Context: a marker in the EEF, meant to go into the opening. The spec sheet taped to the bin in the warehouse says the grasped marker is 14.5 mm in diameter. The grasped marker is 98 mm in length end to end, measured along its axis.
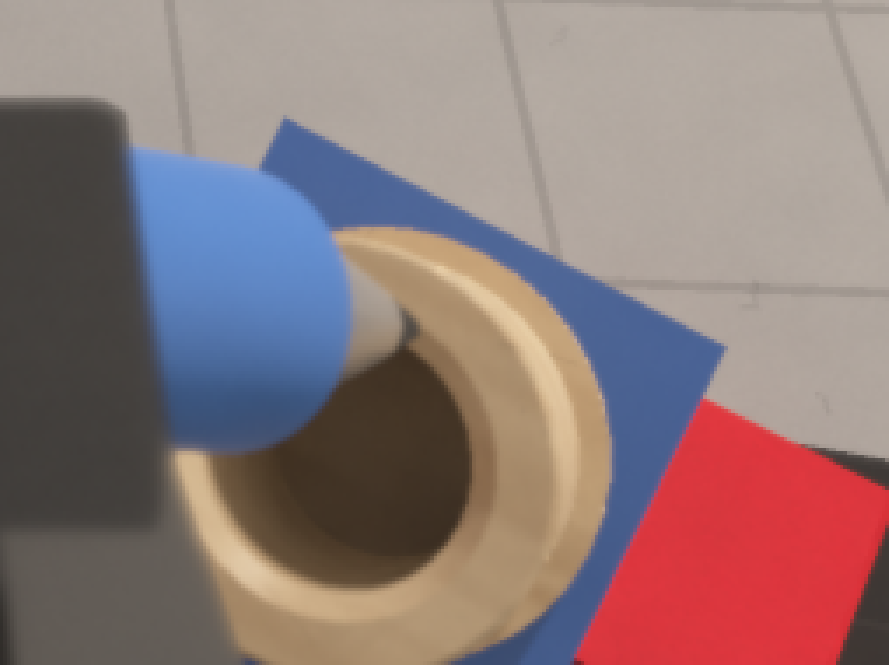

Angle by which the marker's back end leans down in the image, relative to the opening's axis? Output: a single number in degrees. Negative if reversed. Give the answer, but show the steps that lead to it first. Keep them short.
Leading end at (408, 328)
20 mm back along its center line: (236, 308)
If it were straight, that would be at (378, 324)
The difference has a component of 16.7 px up in the image
At about 20.08 px/mm, that's 16.7 / 20.08 = 0.8 mm
Its back end leans asin(0.8 / 20) = 2° that way, so its leading end points down in the image
Final answer: -2
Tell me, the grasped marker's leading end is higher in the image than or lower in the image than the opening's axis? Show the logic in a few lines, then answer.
Leading end at (408, 328), opening at (333, 456)
Gap along the axis ≈ 7.4 mm
Pushed straight in, it lands at (418, 329)
Its miss has a component of 127.3 px up in the image
Scale that way ≈ 17.63 px/mm
Offset = 127.3 / 17.63 = 7.2 mm
Final answer: Higher
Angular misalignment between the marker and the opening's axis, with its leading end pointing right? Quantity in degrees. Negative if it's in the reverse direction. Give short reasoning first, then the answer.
Leading end at (408, 328)
20 mm back along its center line: (236, 308)
If it were straight, that would be at (378, 324)
The difference has a component of 143.5 px left
At about 19.91 px/mm, that's 143.5 / 19.91 = 7.2 mm
Its back end leans asin(7.2 / 20) = 21° that way, so its leading end points right
Final answer: 21
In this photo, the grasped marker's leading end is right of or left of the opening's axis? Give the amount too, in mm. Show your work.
Leading end at (408, 328), opening at (333, 456)
Gap along the axis ≈ 7.4 mm
Pushed straight in, it lands at (418, 329)
Its miss has a component of 92.9 px right
Scale that way ≈ 17.49 px/mm
Offset = 92.9 / 17.49 = 5.3 mm
Final answer: Right, 5.3 mm
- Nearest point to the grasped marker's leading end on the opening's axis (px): (320, 460)
